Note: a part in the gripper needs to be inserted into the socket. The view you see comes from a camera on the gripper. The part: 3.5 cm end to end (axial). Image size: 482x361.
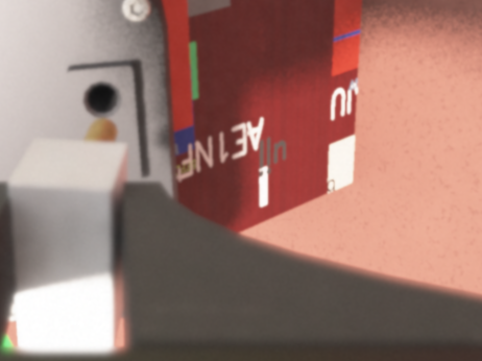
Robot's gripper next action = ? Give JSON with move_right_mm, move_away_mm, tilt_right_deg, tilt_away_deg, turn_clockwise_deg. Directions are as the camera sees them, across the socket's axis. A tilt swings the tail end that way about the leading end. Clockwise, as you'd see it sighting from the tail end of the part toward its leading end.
{"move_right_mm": 0.1, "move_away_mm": 1.7, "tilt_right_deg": 8, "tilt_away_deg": 0, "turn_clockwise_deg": -5}
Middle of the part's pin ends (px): (103, 165)
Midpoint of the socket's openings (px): (105, 130)
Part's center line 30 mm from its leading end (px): (69, 254)
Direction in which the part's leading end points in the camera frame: [0.14, -0.47, 0.87]
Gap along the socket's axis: 20.1 mm
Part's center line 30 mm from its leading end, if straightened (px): (101, 256)
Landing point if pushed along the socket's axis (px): (104, 121)
